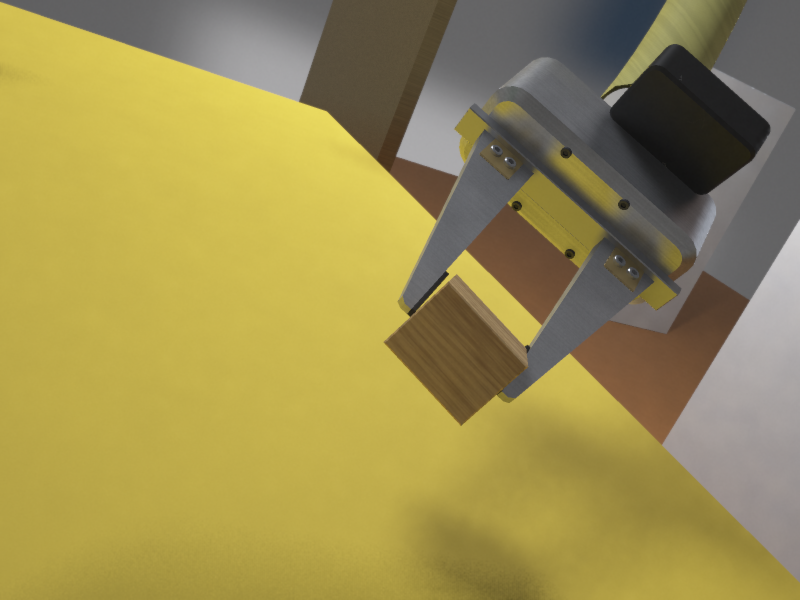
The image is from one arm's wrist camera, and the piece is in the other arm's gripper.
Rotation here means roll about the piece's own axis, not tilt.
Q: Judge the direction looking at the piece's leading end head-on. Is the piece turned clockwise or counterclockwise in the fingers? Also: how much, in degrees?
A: 5° clockwise
